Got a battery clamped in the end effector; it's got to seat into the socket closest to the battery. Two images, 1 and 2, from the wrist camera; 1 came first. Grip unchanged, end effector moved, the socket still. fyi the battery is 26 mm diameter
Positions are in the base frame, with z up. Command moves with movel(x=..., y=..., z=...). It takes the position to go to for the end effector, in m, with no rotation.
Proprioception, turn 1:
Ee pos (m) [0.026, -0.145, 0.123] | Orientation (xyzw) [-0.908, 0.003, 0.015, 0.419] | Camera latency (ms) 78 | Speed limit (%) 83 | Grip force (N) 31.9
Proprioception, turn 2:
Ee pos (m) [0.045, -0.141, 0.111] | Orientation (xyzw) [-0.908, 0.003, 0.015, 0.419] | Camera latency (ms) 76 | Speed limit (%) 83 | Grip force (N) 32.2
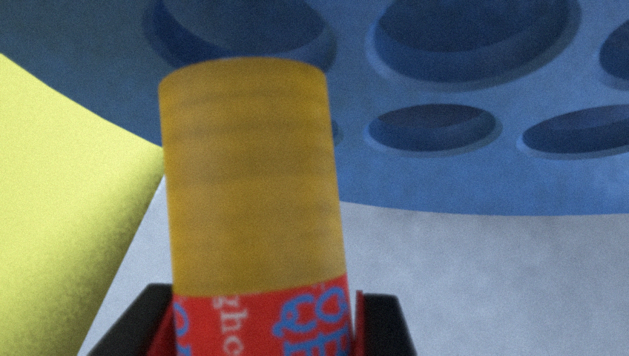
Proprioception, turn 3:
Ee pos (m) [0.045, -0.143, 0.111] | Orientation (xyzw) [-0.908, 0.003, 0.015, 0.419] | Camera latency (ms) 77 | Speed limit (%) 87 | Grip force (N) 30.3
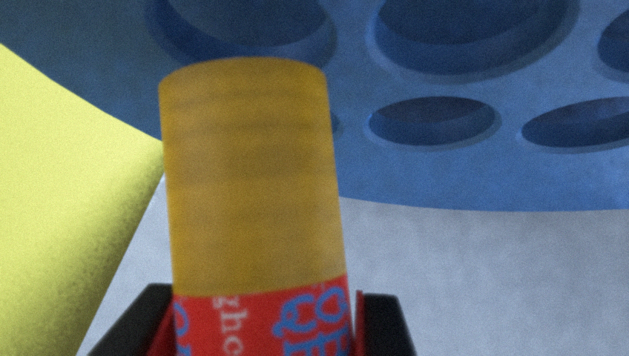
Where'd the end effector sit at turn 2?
[0.045, -0.141, 0.111]
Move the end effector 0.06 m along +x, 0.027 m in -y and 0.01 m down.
movel(x=0.105, y=-0.170, z=0.101)
